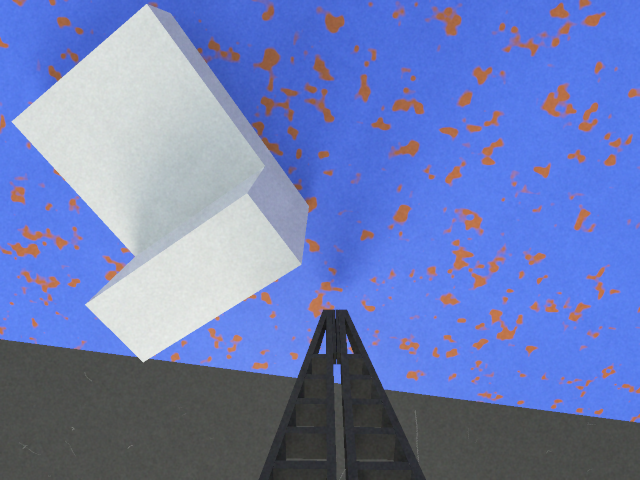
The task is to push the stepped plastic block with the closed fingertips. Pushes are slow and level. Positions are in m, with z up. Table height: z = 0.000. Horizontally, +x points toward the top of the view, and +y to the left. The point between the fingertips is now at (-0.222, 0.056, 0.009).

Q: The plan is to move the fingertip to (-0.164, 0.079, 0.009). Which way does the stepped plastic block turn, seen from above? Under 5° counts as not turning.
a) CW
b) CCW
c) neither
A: b

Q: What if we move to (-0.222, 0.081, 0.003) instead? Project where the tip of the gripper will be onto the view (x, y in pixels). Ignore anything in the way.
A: (265, 306)
